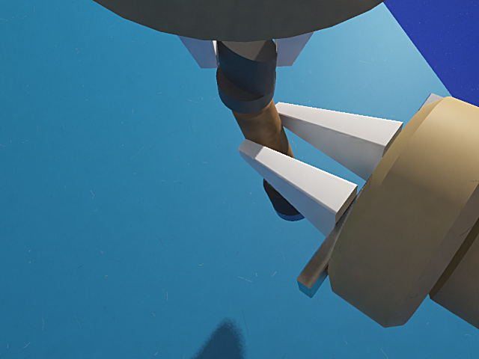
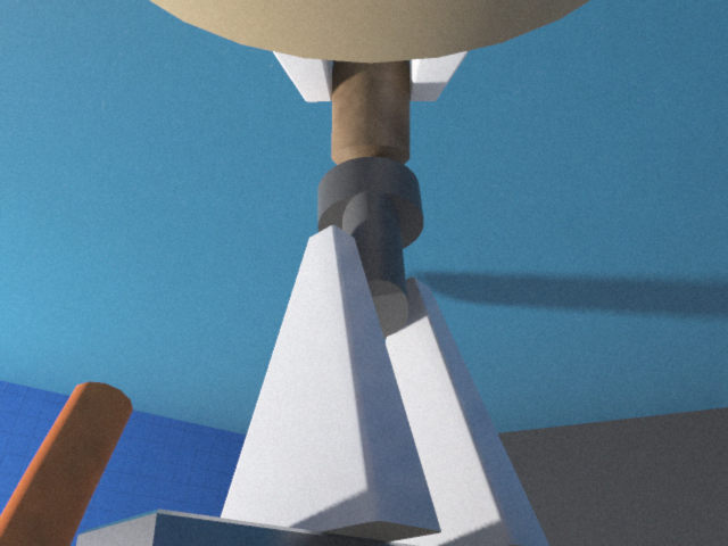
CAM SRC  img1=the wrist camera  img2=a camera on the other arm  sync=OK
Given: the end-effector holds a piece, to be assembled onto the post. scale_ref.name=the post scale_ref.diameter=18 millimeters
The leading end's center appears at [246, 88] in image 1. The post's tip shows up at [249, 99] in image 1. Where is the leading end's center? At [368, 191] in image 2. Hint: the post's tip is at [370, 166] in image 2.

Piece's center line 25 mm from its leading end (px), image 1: [245, 50]
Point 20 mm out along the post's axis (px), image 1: [233, 61]
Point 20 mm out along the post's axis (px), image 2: [370, 253]
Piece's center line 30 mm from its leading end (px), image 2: [376, 306]
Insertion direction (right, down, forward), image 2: [0.00, -0.99, 0.12]
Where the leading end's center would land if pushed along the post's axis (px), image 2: [368, 166]
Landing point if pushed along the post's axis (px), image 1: [250, 99]

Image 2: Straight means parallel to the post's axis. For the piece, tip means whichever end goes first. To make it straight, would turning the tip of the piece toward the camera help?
Yes

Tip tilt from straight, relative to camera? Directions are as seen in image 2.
26° away from the camera.

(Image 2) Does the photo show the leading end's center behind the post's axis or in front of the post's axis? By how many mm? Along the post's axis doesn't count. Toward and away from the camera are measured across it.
In front, 0.2 mm

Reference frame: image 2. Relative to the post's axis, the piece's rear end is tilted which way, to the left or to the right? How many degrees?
Right, 3 degrees

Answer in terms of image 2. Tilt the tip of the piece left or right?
Right

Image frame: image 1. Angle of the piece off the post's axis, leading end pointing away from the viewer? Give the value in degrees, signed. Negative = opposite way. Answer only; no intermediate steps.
+23

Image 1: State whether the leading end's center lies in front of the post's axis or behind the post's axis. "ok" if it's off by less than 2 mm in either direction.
ok
